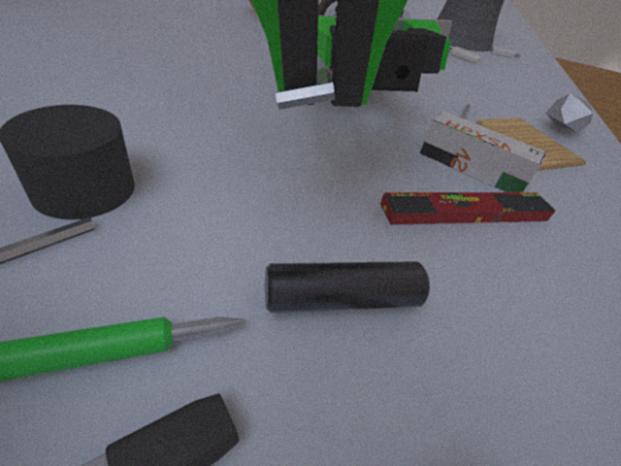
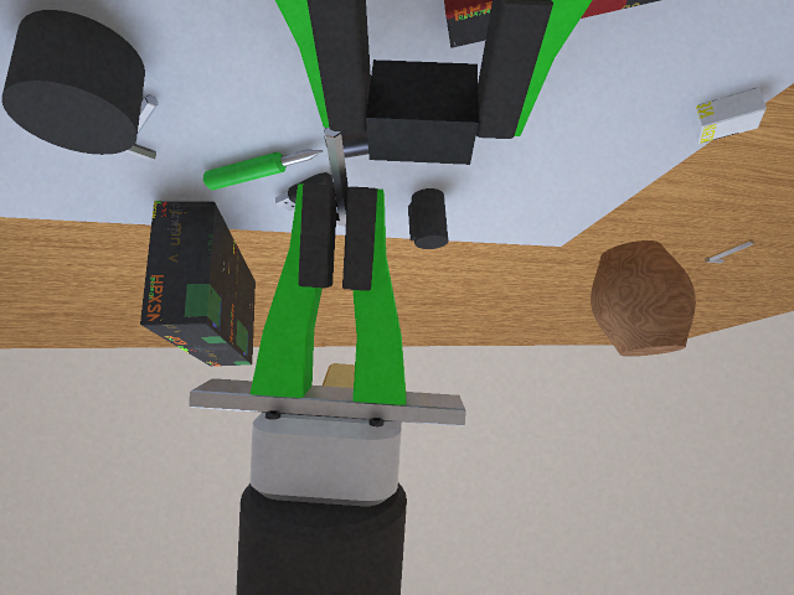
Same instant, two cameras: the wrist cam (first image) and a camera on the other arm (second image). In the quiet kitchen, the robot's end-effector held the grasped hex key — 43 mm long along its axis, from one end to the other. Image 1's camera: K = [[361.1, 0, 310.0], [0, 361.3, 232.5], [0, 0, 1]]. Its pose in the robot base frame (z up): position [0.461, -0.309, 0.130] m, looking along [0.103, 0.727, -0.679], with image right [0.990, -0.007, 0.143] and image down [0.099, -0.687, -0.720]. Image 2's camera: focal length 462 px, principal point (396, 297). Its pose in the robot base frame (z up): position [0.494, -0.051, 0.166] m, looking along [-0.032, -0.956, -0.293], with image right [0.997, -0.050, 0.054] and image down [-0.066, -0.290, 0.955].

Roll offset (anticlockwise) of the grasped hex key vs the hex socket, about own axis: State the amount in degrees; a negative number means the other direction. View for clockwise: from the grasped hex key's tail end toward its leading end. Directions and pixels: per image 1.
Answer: 12

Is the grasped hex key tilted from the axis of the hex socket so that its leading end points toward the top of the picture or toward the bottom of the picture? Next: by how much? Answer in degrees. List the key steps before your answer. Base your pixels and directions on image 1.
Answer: Leading end at (323, 74)
30 mm back along its center line: (324, 86)
If it were straight, that would be at (323, 92)
The difference has a component of 5.6 px toward the top of the picture
At about 3.3 px/mm, that's 5.6 / 3.3 = 1.7 mm
Its tail end leans asin(1.7 / 30) = 3° that way, so its leading end points toward the bottom of the picture
Answer: 3° down

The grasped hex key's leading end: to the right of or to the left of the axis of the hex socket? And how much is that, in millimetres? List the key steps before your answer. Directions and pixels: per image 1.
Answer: Leading end at (323, 74), hex socket at (402, 72)
Gap along the axis ≈ 2.8 mm
Pushed straight in, it lands at (323, 72)
Its miss has a component of 79.0 px to the left
Scale that way ≈ 2.54 px/mm
Offset = 79.0 / 2.54 = 31.1 mm
Answer: 31.1 mm left

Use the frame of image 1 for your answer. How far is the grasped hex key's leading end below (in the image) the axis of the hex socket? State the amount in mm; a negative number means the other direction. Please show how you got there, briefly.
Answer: Leading end at (323, 74), hex socket at (402, 72)
Gap along the axis ≈ 2.8 mm
Pushed straight in, it lands at (323, 72)
Its miss has a component of 1.1 px toward the bottom of the picture
Scale that way ≈ 2.74 px/mm
Offset = 1.1 / 2.74 = 0.4 mm
Answer: 0.4
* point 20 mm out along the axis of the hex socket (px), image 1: (412, 82)
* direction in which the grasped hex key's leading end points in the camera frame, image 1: [0.02, -0.51, 0.86]
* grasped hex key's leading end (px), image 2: (332, 131)
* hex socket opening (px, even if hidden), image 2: (440, 131)
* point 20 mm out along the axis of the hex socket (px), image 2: (435, 179)
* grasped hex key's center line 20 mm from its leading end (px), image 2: (339, 180)
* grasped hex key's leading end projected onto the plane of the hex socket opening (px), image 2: (331, 123)
